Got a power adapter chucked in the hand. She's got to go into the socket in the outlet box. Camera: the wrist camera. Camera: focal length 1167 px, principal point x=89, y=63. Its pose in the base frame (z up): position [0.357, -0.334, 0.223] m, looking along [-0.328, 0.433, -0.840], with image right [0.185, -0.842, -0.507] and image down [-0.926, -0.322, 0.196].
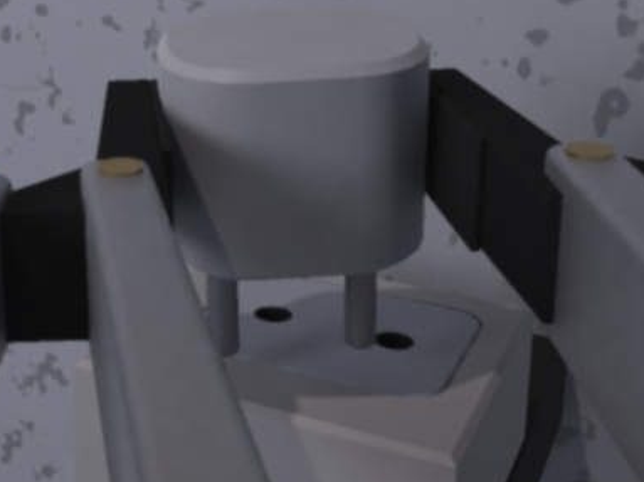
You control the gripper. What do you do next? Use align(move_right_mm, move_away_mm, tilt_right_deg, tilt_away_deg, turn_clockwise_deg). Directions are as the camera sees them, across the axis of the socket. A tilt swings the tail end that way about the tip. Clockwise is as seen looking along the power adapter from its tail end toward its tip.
align(5.6, 15.6, 2, 7, 31)

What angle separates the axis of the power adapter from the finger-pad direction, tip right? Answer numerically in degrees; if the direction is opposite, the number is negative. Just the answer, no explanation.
2

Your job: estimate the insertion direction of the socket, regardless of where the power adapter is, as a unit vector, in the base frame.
[-0.97, -0.23, 0.00]

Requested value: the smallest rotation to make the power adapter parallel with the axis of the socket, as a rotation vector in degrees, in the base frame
[-2, 7, 1]

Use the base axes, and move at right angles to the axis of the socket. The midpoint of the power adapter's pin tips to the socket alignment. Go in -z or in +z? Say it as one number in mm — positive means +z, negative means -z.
-17

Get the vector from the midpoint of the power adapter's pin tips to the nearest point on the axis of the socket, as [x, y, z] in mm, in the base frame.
[0.1, -0.2, -16.5]

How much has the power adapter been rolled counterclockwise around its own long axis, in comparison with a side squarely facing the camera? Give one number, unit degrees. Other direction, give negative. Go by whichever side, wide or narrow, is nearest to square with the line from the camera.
9

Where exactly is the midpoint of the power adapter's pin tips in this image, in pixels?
x=291, y=346

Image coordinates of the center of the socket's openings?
x=331, y=327

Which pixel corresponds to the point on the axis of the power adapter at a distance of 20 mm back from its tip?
x=290, y=218

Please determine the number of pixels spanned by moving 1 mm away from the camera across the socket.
2.8

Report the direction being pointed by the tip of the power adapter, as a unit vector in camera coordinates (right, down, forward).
[0.06, 0.94, 0.33]

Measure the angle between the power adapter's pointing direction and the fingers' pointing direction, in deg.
86 degrees

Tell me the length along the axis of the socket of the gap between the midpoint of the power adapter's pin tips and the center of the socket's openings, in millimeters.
4 mm

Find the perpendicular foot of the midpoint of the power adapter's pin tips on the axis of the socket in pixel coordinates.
x=332, y=303

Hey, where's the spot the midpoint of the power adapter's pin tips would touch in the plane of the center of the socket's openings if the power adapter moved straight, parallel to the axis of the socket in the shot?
x=291, y=372
